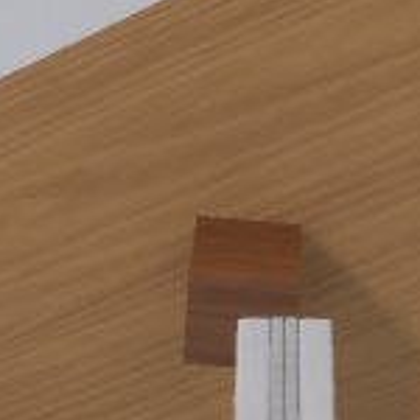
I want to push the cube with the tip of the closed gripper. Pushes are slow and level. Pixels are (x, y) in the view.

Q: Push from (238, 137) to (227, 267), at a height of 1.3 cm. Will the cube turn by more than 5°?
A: Yes
